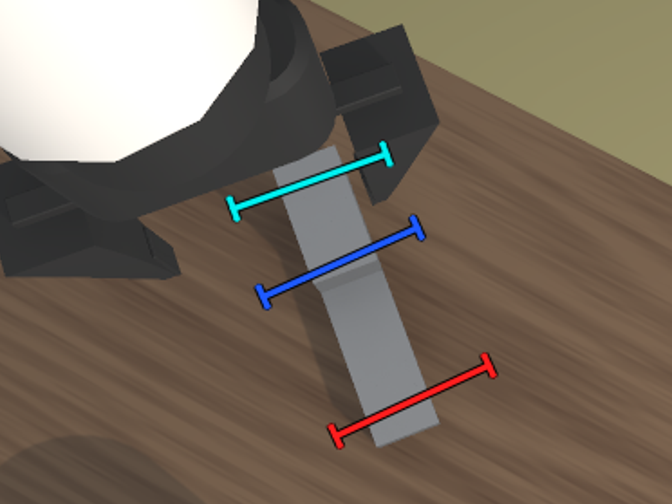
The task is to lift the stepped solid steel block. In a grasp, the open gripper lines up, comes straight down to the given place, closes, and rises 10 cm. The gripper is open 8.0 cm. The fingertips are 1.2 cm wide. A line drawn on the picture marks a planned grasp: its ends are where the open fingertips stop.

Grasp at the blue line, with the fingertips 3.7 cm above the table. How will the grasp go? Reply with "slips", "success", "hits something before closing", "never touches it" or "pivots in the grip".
success
